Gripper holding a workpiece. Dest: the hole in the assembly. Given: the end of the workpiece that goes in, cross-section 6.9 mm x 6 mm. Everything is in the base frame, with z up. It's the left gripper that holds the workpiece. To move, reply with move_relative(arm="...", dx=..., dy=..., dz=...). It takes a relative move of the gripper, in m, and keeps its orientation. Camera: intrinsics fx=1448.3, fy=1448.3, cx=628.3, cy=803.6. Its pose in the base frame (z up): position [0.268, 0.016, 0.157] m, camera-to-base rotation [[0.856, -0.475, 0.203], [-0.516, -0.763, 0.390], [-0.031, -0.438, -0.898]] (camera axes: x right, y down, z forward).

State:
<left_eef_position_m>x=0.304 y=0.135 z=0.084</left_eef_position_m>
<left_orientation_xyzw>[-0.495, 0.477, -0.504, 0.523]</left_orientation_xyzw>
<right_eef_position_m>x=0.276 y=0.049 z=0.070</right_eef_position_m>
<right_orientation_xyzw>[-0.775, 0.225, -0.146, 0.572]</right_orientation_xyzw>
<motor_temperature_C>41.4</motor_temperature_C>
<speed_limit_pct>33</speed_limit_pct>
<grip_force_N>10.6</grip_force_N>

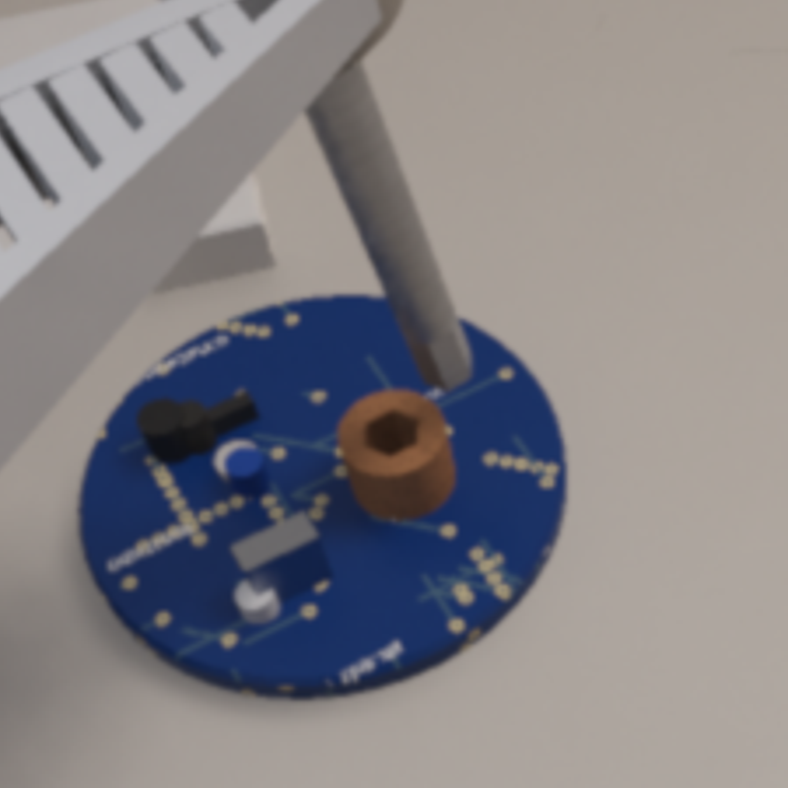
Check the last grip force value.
10.6 N

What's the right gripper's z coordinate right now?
0.070
